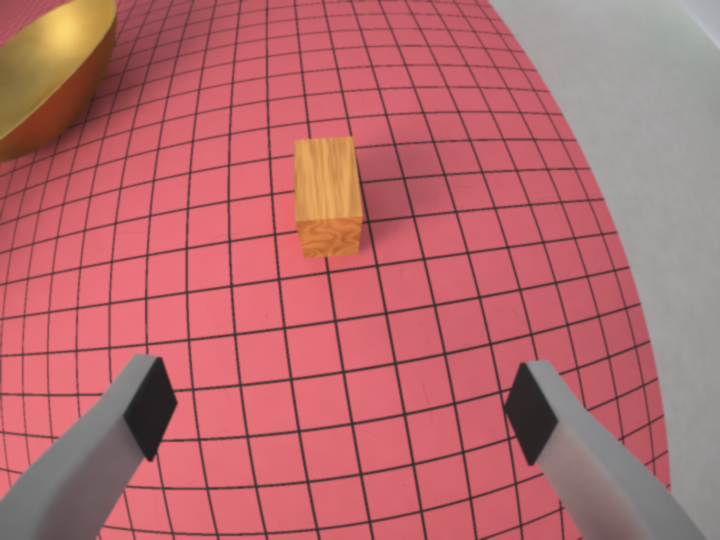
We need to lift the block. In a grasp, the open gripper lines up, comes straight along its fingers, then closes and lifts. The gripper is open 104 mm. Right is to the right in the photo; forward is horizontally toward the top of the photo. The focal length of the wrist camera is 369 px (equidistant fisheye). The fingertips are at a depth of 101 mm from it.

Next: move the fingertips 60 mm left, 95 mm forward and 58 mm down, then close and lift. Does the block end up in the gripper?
No

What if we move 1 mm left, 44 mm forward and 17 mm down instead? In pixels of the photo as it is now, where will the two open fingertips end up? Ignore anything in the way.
(199, 262) and (477, 268)

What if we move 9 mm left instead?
(145, 377) and (483, 387)

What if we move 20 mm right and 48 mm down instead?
(263, 389) and (504, 386)

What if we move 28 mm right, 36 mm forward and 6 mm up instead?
(261, 263) and (580, 270)

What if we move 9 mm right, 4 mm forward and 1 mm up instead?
(197, 370) and (538, 370)

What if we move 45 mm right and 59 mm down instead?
(324, 391) and (539, 383)

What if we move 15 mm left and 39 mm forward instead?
(145, 258) and (457, 264)
